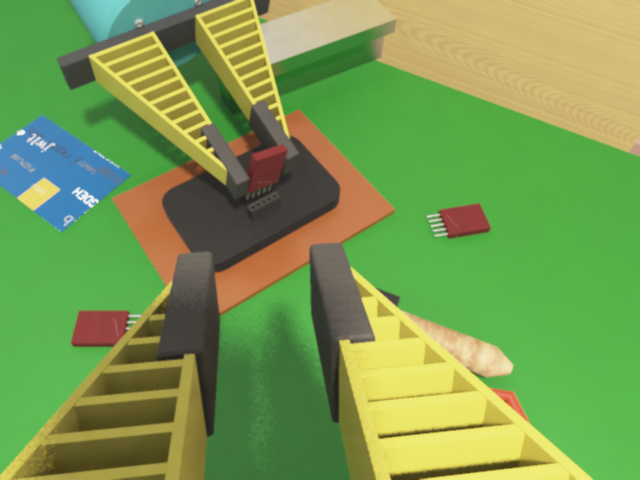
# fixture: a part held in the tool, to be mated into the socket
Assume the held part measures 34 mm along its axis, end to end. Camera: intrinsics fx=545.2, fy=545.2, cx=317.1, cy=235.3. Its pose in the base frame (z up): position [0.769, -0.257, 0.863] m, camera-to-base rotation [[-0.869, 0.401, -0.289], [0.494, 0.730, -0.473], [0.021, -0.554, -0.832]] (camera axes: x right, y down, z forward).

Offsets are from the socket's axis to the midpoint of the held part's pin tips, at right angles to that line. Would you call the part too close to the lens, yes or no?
Yes
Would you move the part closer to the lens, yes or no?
No
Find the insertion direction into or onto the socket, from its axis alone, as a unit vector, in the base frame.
[0.00, 0.00, -1.00]
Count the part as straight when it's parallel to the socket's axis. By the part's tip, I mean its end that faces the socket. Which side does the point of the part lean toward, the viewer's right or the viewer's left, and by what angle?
The viewer's left, 14°
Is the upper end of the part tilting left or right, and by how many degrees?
Right, 14 degrees
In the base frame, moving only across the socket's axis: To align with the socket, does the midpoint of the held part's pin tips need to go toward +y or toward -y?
-y
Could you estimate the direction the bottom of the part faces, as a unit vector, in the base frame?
[0.22, -0.10, -0.97]
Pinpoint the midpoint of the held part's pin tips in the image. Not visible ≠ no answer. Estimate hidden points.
[258, 194]
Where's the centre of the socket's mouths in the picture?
[263, 201]
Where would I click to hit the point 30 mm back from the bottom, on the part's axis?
[268, 157]
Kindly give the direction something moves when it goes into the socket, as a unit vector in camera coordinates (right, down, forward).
[-0.02, 0.55, 0.83]
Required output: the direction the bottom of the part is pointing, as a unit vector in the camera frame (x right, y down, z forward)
[-0.26, 0.55, 0.79]
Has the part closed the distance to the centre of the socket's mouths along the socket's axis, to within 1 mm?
No
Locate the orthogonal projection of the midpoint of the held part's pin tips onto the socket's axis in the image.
[262, 189]
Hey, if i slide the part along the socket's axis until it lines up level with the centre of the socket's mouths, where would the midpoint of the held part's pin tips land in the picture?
[259, 206]
